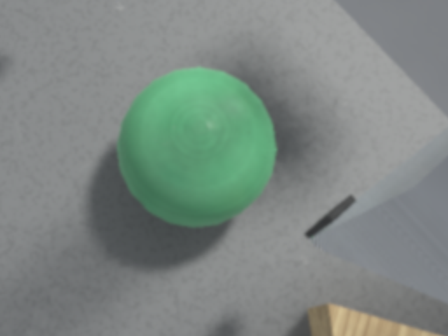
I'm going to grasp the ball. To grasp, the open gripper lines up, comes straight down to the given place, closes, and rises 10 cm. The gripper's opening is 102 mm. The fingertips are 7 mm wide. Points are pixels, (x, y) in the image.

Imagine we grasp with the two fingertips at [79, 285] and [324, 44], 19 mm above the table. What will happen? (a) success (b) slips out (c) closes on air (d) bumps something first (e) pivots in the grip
a
